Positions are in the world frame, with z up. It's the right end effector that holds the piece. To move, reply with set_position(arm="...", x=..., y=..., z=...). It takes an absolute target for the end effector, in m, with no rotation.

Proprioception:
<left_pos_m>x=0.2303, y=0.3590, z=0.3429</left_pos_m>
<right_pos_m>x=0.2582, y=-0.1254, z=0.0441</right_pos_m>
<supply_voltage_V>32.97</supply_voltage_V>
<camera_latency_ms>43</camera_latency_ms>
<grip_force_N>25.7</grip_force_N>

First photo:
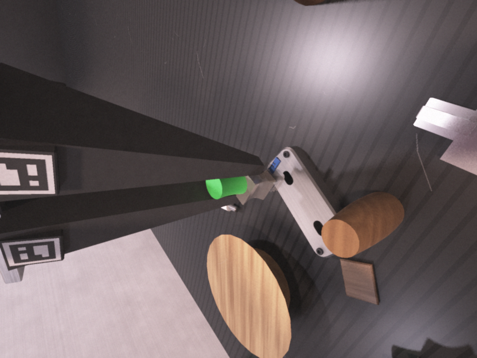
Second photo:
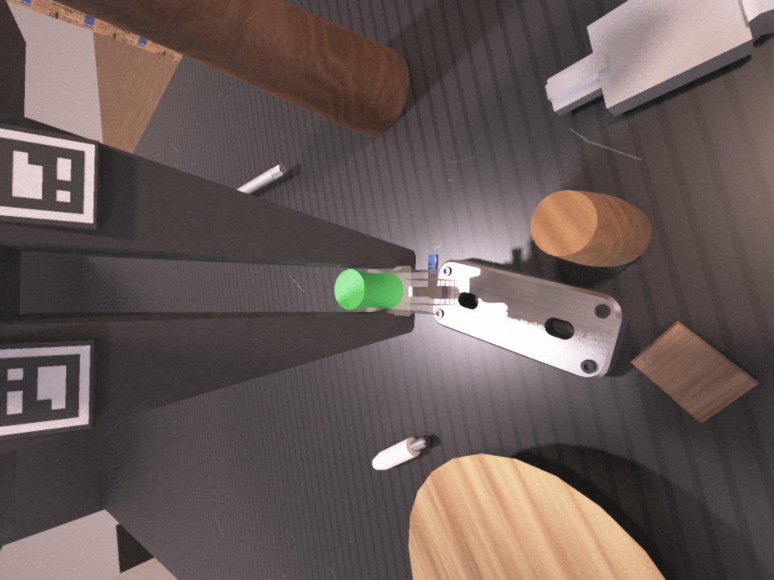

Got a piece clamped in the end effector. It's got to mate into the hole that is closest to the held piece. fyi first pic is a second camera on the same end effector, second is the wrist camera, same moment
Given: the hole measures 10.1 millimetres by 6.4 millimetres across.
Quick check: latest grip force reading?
25.7 N
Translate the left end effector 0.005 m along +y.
set_position(arm="left", x=0.2303, y=0.3640, z=0.3429)
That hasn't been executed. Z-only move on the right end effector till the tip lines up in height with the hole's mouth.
set_position(arm="right", x=0.2582, y=-0.1254, z=0.0346)
